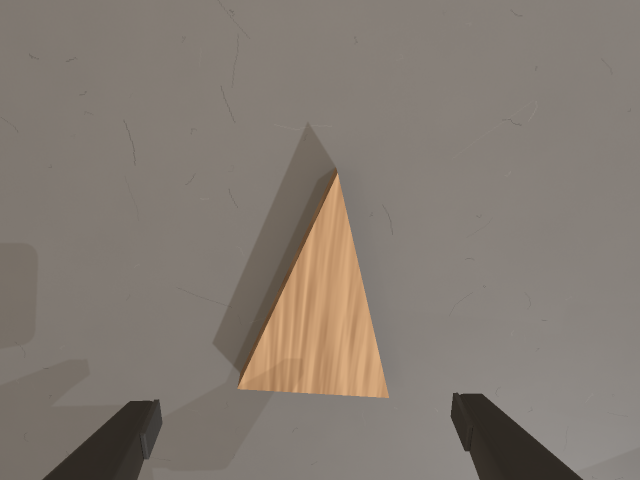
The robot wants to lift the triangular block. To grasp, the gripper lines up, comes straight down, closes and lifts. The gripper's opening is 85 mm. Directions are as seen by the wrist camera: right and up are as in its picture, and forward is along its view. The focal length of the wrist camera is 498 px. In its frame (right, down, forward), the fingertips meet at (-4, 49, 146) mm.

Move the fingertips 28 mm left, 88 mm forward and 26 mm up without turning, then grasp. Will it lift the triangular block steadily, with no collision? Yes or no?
No

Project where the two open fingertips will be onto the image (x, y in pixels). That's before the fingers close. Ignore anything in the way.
(161, 290) and (343, 287)

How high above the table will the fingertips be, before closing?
4 mm
